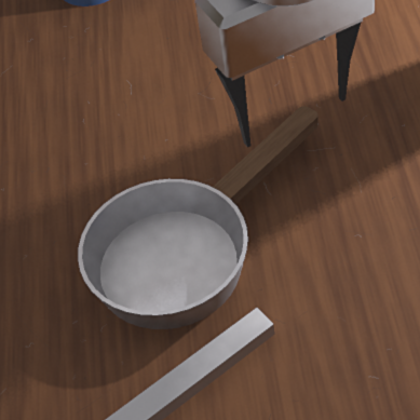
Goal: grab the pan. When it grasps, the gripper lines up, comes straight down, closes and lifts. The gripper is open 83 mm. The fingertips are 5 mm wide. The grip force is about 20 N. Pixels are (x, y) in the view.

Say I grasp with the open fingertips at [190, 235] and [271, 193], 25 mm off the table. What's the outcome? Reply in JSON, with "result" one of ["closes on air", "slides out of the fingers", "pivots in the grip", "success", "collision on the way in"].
{"result": "pivots in the grip"}
